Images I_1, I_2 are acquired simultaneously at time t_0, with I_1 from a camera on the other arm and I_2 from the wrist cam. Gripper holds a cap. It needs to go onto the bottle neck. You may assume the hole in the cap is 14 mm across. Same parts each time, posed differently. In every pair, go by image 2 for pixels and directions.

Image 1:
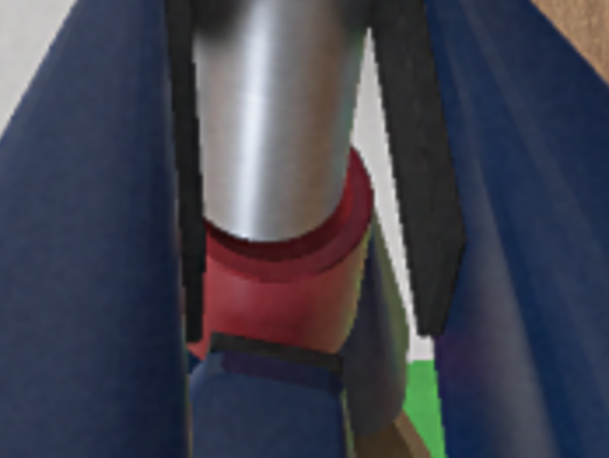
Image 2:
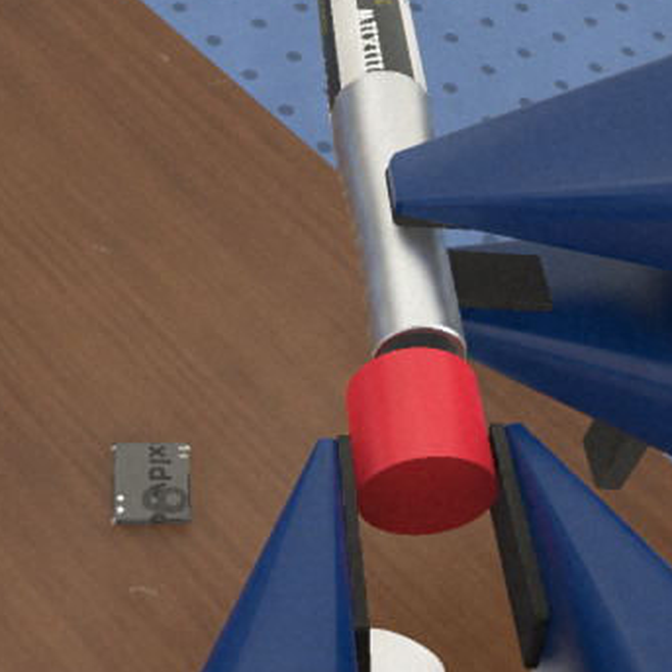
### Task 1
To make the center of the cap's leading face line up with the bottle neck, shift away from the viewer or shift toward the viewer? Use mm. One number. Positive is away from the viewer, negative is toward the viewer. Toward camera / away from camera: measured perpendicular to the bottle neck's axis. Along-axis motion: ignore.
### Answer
0
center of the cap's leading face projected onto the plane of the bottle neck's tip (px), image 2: (406, 363)
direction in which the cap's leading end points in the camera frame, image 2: [-0.07, -0.81, 0.59]

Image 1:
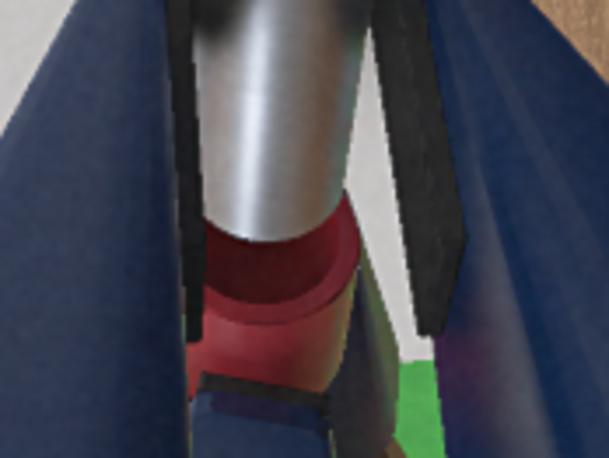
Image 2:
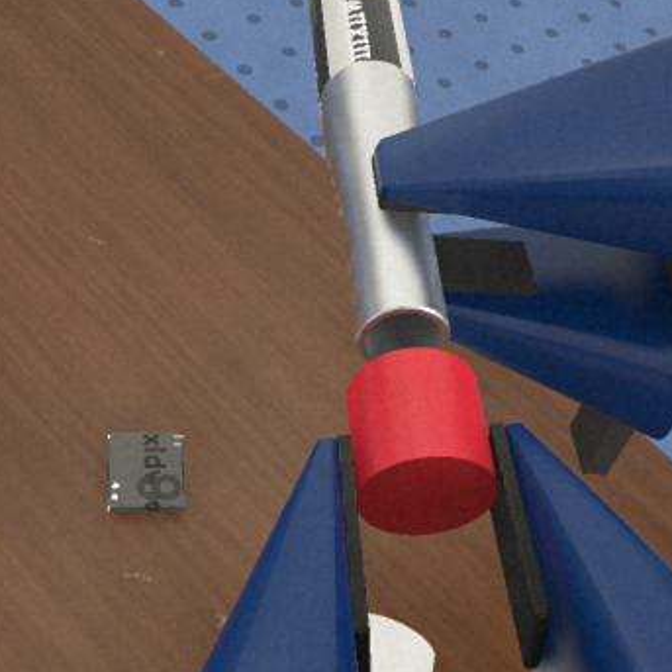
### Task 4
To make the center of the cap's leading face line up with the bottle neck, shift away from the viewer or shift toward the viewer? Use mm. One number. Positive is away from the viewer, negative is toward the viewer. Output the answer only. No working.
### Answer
0
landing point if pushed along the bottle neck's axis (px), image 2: (403, 340)
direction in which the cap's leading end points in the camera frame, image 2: [-0.07, -0.81, 0.59]

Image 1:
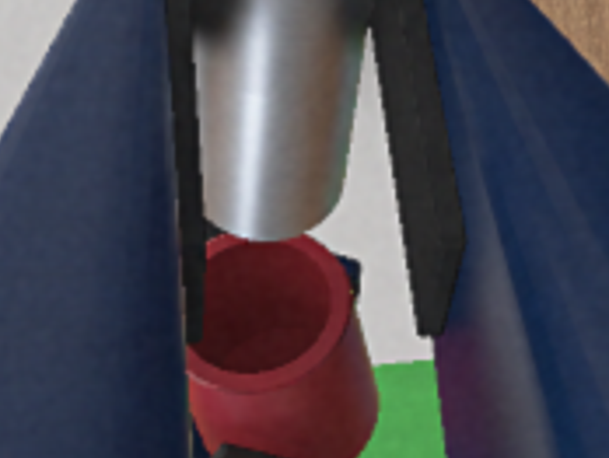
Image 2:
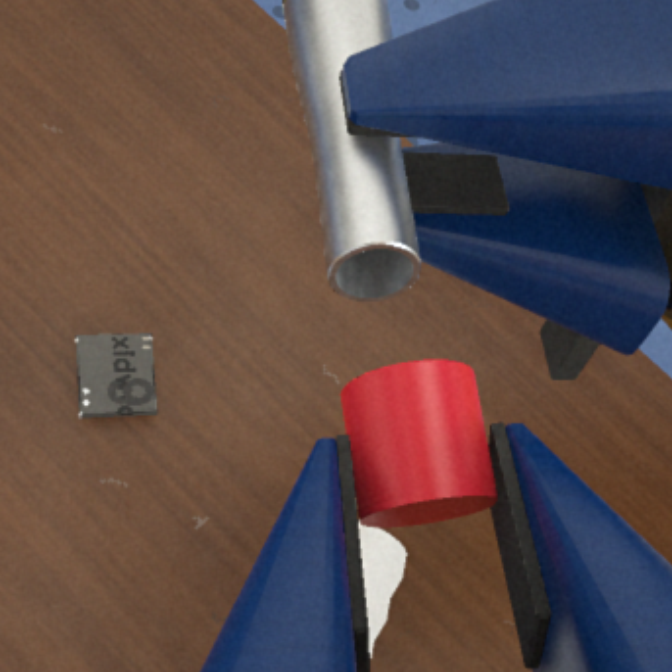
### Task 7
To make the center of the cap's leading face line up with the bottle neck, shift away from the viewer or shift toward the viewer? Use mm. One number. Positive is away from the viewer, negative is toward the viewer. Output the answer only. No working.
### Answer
0
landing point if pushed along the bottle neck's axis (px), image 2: (389, 273)
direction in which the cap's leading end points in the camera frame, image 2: [-0.14, -0.96, 0.23]

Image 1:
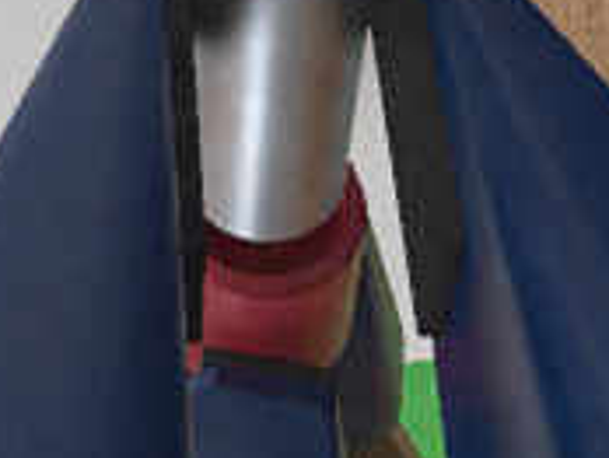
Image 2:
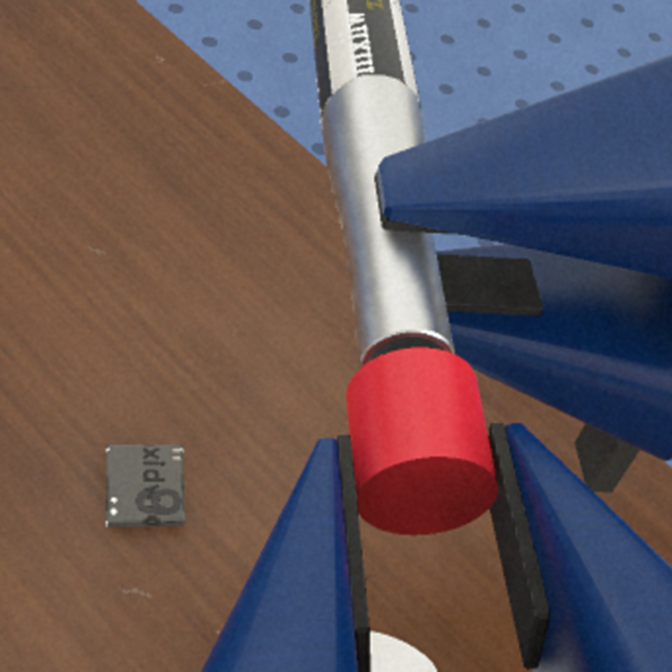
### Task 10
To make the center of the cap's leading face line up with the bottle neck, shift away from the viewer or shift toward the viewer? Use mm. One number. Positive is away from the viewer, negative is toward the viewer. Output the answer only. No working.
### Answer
0
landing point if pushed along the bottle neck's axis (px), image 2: (407, 364)
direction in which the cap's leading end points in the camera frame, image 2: [-0.06, -0.81, 0.58]

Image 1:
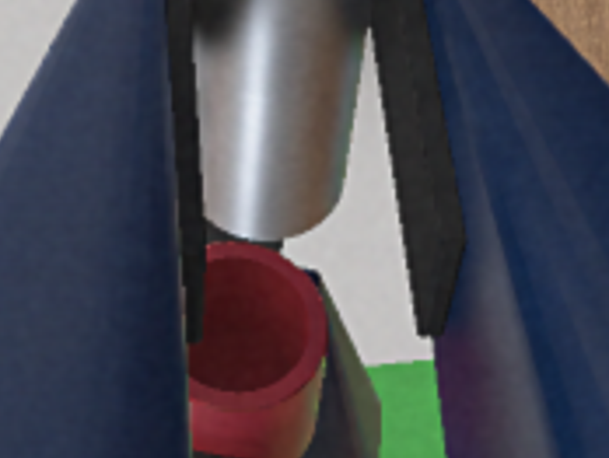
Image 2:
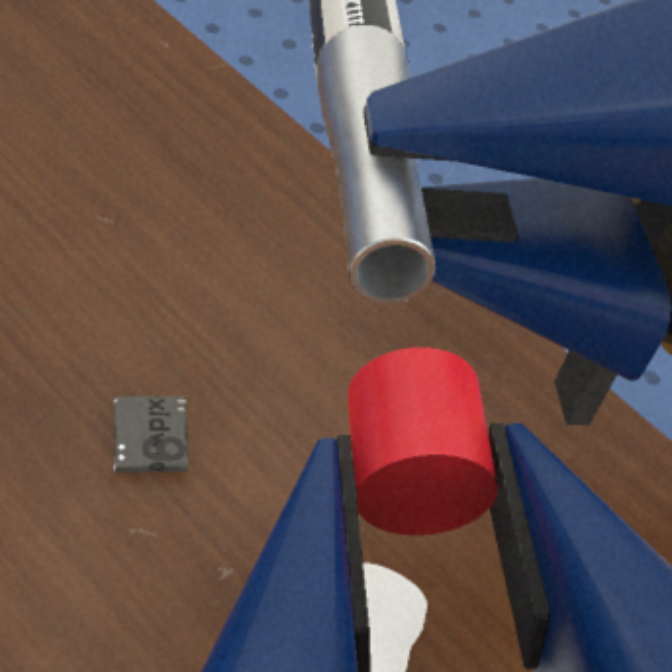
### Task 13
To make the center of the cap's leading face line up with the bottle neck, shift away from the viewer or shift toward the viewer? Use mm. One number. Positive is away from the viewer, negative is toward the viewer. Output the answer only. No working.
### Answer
2
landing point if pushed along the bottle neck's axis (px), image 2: (393, 264)
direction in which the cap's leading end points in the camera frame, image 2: [-0.05, -0.80, 0.60]

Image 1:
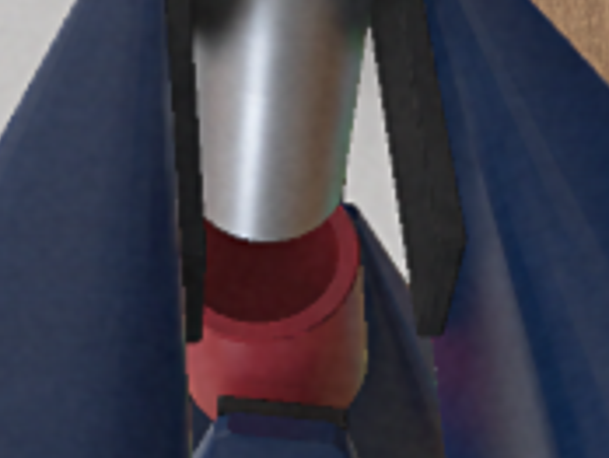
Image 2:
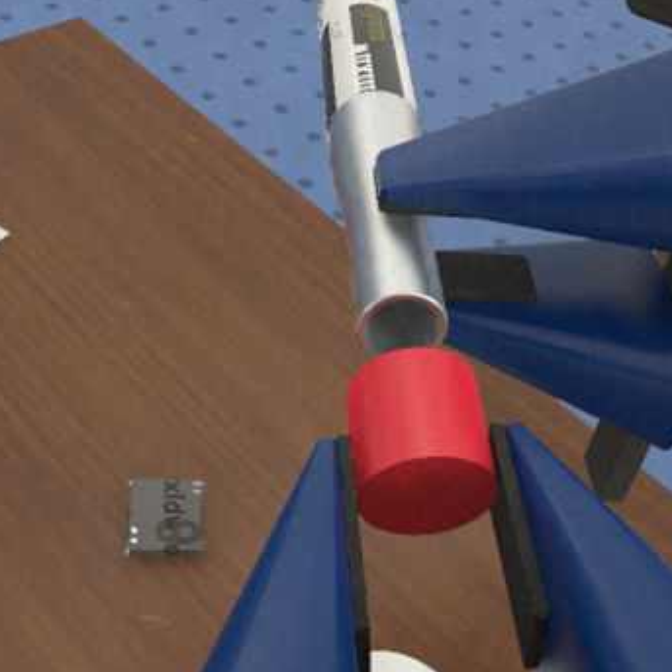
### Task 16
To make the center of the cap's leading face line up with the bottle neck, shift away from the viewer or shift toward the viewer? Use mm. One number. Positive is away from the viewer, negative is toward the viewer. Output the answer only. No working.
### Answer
0
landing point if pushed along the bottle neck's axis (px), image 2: (402, 331)
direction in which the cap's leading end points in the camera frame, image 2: [-0.07, -0.81, 0.59]
